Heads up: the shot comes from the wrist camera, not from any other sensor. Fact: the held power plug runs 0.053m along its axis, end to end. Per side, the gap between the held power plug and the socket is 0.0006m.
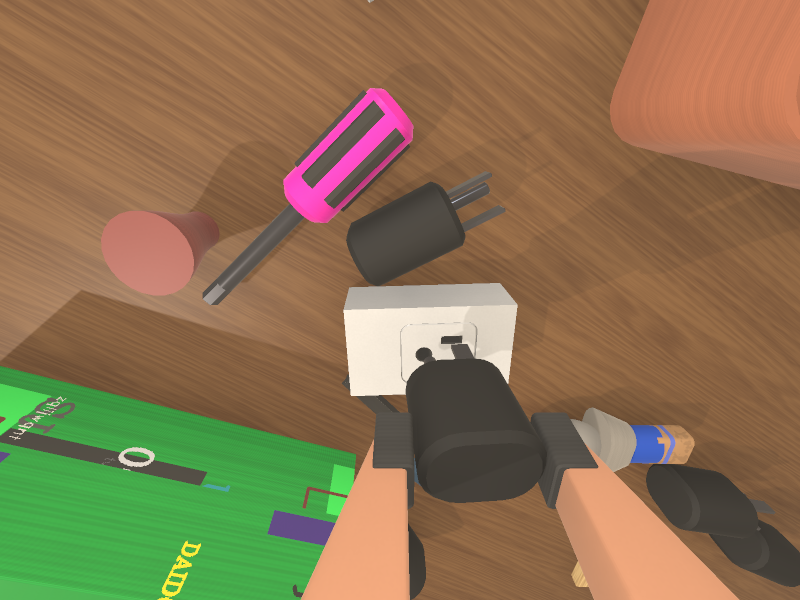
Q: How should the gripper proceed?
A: Tilt the held power plug's rear end 2° left, pivoting on its tip. Shift the held power plug 2 mm left and 1 mm to the far side. Then push it straight in.
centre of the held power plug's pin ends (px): (444, 360)
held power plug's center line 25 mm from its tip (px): (459, 402)
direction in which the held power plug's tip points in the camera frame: [-0.07, -0.36, 0.93]
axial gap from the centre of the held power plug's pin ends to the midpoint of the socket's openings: 6 mm
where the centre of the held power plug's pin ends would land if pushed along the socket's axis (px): (442, 351)
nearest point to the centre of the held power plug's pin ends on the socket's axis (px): (440, 362)
